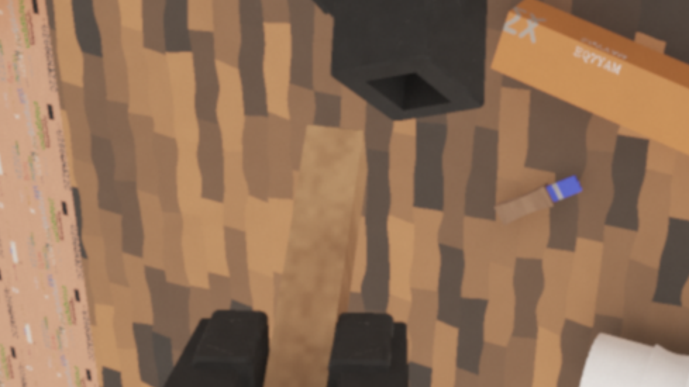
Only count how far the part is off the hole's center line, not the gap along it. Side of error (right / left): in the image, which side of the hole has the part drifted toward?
Left
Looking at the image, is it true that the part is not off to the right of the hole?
Yes
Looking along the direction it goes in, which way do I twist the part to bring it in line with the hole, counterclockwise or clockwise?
Twist it 27° counterclockwise.
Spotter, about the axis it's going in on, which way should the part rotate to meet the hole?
Counterclockwise
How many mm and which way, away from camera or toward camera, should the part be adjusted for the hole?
5.9 mm away from the camera.
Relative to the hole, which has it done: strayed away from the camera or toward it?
toward
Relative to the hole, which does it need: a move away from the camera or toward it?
away
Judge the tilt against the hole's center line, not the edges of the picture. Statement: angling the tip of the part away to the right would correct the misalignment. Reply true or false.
false
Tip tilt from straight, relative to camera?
9° away from the camera.
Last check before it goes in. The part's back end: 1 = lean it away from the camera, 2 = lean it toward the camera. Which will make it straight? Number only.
1
